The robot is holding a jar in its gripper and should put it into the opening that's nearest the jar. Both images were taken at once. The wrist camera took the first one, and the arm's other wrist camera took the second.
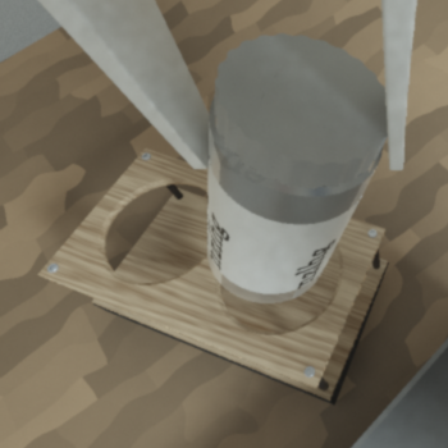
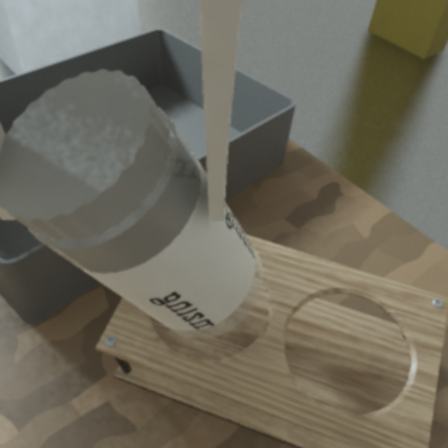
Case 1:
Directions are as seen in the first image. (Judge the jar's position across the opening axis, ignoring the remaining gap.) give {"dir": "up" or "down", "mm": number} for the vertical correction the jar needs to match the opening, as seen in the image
{"dir": "down", "mm": 1.7}

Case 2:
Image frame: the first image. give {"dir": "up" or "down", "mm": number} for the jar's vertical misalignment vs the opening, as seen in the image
{"dir": "up", "mm": 1.7}

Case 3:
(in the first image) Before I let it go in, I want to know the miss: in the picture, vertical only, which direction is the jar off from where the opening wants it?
Up

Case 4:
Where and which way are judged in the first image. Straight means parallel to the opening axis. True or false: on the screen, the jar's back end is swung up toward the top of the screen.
True

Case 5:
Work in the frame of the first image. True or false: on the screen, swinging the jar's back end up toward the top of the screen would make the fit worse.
True

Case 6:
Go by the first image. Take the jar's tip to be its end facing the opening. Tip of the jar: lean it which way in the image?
Right

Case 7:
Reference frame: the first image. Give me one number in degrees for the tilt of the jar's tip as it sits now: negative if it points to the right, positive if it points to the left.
+20°

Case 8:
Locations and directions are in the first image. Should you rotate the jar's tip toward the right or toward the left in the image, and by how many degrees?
Toward the right, 20°
